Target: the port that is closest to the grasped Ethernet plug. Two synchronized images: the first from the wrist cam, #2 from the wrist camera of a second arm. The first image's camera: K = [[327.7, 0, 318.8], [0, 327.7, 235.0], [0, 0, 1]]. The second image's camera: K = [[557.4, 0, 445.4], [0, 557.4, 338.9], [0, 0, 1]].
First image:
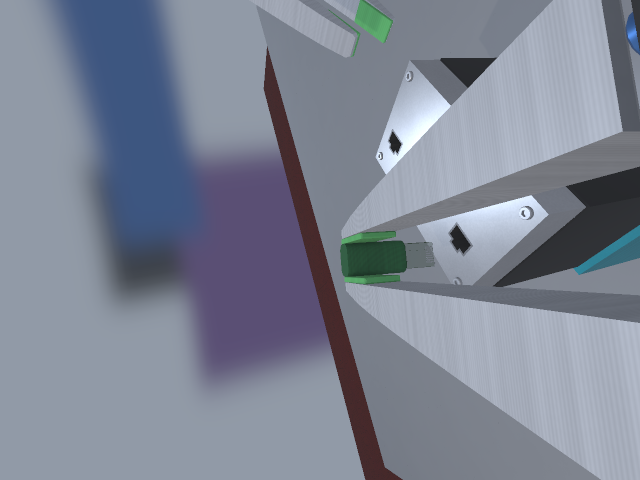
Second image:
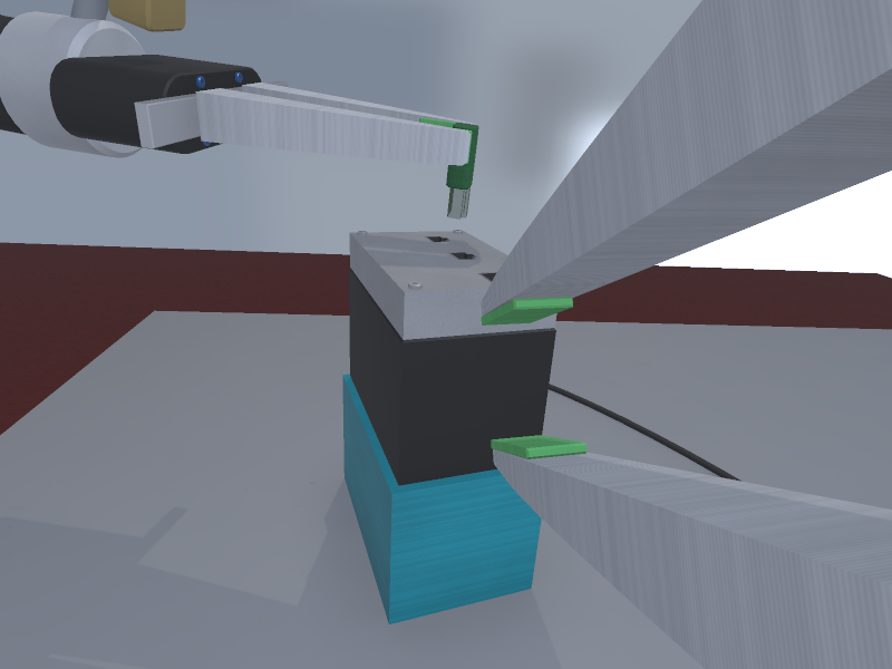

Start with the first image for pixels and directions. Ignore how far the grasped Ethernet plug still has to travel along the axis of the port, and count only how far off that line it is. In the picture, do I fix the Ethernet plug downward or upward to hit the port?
Fix it upward in the picture.

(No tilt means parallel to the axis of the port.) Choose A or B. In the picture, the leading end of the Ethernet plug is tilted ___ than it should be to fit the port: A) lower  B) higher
A

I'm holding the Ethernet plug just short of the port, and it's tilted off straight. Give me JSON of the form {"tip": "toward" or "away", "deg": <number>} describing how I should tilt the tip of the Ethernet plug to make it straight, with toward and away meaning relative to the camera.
{"tip": "away", "deg": 4}

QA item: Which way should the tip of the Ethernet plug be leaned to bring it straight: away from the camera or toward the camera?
The tip should be leaned 4° away from the camera.

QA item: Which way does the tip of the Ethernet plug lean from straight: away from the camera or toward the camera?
The tip leans 4° toward the camera.

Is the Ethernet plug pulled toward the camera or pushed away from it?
pushed

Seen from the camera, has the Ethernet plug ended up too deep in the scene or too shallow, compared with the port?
Too deep

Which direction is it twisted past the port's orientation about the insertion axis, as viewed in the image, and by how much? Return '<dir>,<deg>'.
clockwise,30

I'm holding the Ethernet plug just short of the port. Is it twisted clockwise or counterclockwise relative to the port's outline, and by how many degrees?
Clockwise, 30 degrees.
